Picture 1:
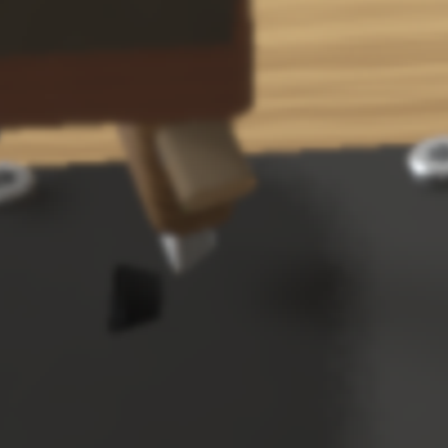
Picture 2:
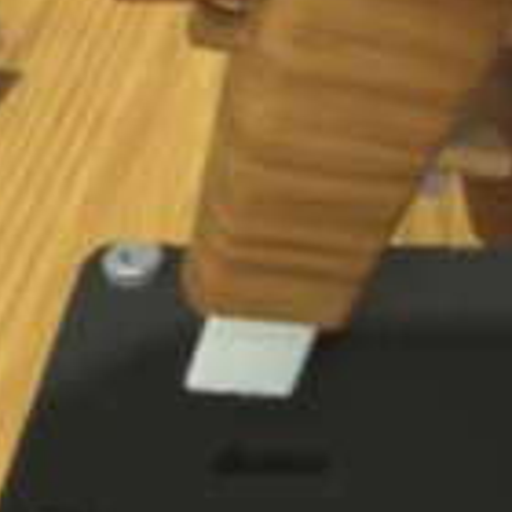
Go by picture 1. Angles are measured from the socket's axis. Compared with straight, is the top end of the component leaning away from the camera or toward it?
Toward

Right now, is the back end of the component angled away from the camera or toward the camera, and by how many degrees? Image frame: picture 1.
Toward the camera, 21 degrees

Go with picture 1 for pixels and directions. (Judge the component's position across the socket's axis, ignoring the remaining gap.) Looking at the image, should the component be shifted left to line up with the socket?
Yes

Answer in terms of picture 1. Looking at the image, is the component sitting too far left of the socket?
No

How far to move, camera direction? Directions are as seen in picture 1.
2 mm toward the camera.

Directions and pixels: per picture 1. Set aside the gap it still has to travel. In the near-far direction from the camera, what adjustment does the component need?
Move it nearer the camera.

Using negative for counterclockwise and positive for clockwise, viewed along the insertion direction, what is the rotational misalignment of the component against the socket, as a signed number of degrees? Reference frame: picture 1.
-19°

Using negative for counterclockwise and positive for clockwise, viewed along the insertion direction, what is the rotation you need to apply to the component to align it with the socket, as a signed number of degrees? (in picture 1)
+19°
